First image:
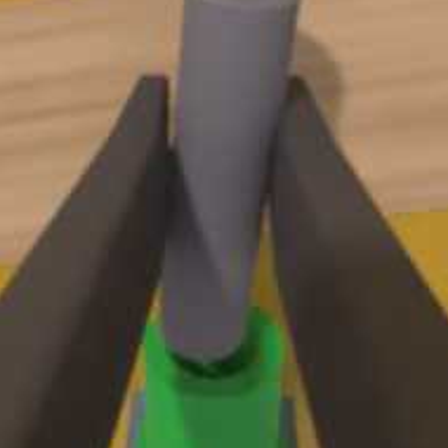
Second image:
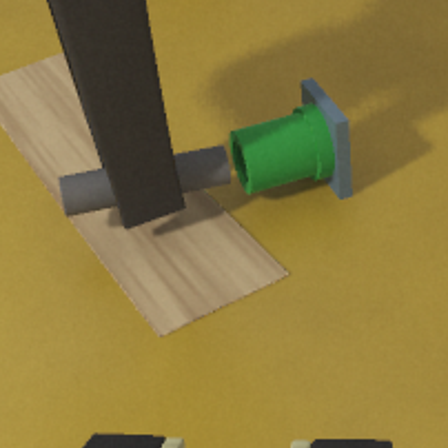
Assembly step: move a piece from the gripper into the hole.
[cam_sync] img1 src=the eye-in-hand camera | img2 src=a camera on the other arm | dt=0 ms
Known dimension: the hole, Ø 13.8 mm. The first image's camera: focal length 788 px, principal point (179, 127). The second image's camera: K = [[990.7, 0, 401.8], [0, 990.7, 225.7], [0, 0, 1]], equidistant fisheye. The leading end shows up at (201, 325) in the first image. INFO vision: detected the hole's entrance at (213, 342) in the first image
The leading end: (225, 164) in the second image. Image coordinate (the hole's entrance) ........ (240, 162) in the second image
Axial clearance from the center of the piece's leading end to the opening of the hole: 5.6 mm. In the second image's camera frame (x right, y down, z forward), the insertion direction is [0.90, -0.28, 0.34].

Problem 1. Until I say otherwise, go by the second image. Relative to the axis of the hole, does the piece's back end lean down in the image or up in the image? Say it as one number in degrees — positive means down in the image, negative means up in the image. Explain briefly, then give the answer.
Leading end at (225, 164)
50 mm back along its center line: (81, 193)
If it were straight, that would be at (84, 205)
The difference has a component of 13.1 px up in the image
At about 3.02 px/mm, that's 13.1 / 3.02 = 4.3 mm
Its back end leans asin(4.3 / 50) = 5° that way, so its leading end points down in the image
Answer: -5
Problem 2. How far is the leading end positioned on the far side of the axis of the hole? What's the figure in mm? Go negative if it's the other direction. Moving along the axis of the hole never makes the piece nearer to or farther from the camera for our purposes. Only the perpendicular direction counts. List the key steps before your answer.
The second image: leading end at (225, 164), hole at (240, 162)
The first image: leading end at (201, 325), hole at (213, 342)
Let g be the gap along the axis, d the offset away from the second image's camera, and s the offset downward in the second image
s ≈ -0.7 mm
In the second image it looks 4.9 mm out along the axis: 0.98 g + 0.21 d = 4.9
In the first image it looks -1.9 mm across the axis (right is positive): 0.82 d - 0.57 s = -1.9
Solving: g = 5.6 mm, d = -2.8 mm
Answer: -2.8
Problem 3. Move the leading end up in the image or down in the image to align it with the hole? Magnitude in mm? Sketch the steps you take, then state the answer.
Leading end at (225, 164), hole at (240, 162)
Gap along the axis ≈ 5.6 mm
Pushed straight in, it lands at (241, 160)
Its miss has a component of 2.2 px up in the image
Scale that way ≈ 2.92 px/mm
Offset = 2.2 / 2.92 = 0.8 mm
Answer: down, 0.8 mm
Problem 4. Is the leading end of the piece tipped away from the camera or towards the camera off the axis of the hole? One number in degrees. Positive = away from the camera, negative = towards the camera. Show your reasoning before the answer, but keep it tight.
If it were straight, the piece would be seen about 79° from end-on
It's seen about 81° from end-on
Its back end leans 81 - 79 = 2° away from the camera, so its leading end points towards the camera
Answer: -2
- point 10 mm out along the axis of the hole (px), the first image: (213, 294)
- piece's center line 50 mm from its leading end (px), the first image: (237, 34)
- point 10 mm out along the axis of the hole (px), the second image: (212, 170)
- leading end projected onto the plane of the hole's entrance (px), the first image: (201, 351)
